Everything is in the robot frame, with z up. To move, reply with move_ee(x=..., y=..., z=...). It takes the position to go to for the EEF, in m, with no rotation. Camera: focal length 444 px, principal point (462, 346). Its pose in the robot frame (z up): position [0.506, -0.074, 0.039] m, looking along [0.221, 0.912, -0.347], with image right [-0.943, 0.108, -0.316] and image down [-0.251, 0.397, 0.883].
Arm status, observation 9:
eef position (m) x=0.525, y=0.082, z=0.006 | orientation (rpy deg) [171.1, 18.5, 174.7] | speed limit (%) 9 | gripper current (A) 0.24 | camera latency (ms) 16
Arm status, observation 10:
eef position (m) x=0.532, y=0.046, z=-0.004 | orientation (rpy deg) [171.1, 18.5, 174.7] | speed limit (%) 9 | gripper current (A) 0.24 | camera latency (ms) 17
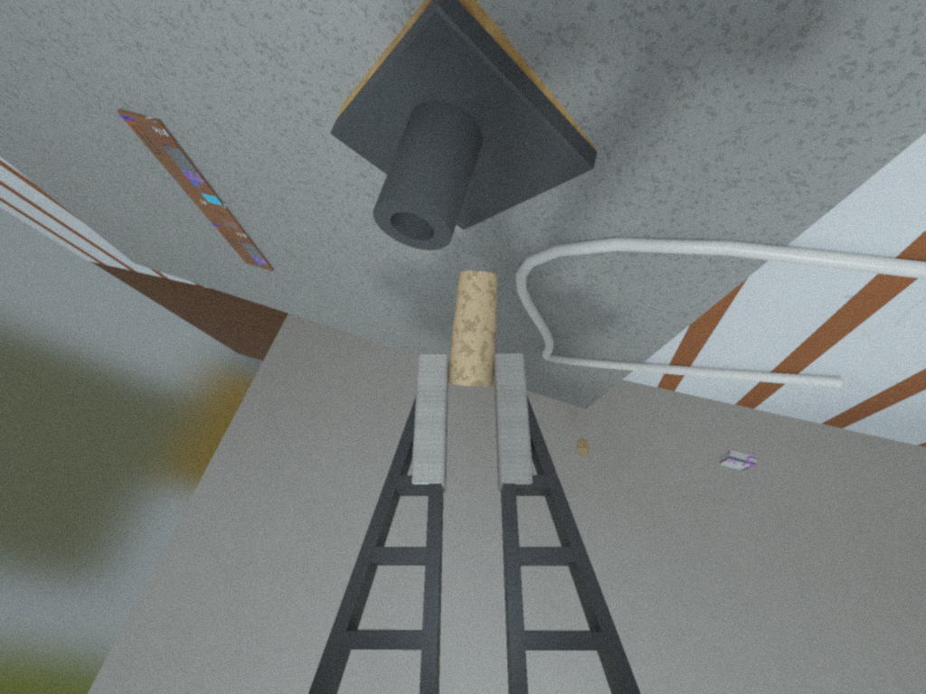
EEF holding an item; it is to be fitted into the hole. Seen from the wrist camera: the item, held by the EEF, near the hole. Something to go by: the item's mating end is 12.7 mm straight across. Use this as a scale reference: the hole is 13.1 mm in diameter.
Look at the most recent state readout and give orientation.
[171.1, 18.5, 174.7]
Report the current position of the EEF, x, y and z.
x=0.532, y=0.046, z=-0.004
